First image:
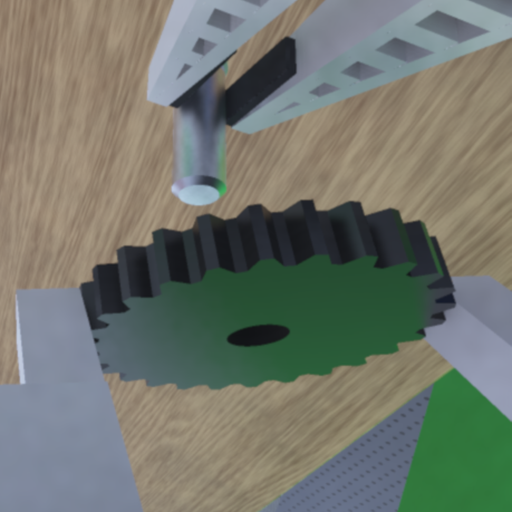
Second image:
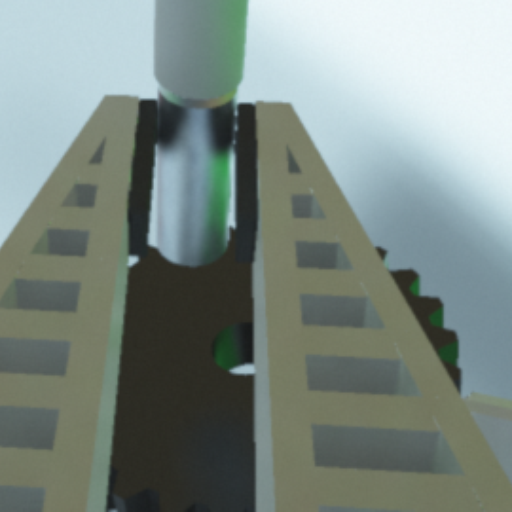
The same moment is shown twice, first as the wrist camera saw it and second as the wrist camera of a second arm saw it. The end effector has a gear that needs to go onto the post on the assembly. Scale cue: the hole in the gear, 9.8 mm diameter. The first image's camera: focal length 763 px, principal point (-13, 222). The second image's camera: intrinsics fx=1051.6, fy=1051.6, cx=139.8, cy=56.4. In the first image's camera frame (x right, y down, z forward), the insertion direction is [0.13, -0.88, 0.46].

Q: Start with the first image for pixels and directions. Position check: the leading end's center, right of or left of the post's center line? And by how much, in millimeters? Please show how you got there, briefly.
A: Leading end at (247, 288), post at (198, 195)
Gap along the axis ≈ 16.6 mm
Pushed straight on, it lands at (245, 202)
Its miss has a component of 46.9 px right
Scale that way ≈ 5.93 px/mm
Offset = 46.9 / 5.93 = 7.9 mm
Answer: right, 7.9 mm
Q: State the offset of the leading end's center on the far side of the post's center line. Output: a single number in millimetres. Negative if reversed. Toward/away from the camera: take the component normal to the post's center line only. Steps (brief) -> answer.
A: The first image: leading end at (247, 288), post at (198, 195)
The second image: leading end at (246, 347), post at (191, 246)
Let g be the gap along the axis, d the offset away from the first image's camera, and s the offset to the right in the first image
s ≈ 7.9 mm
In the first image it looks 15.6 mm out along the axis: 0.86 g + 0.51 d - 0.02 s = 15.6
In the second image it looks 13.3 mm out along the axis: 0.71 g - 0.58 d + 0.39 s = 13.3
Solving: g = 16.7 mm, d = 2.8 mm
Answer: 2.8
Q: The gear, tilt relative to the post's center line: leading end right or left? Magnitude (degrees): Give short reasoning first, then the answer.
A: Leading end at (247, 288)
10 mm back along its center line: (260, 345)
If it were straight, that would be at (249, 345)
The difference has a component of 10.8 px right
At about 6.61 px/mm, that's 10.8 / 6.61 = 1.6 mm
Its tail end leans asin(1.6 / 10) = 9° that way, so its leading end points left
Answer: left, 9°
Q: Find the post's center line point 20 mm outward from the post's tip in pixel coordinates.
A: (198, 299)
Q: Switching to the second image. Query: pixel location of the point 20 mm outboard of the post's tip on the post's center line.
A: (187, 348)
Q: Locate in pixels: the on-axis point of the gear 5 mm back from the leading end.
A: (249, 373)
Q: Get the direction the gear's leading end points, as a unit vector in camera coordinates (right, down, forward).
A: [-0.13, -0.87, -0.48]
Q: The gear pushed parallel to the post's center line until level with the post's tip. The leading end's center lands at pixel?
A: (254, 261)
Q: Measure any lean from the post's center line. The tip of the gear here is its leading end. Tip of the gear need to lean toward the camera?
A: Yes
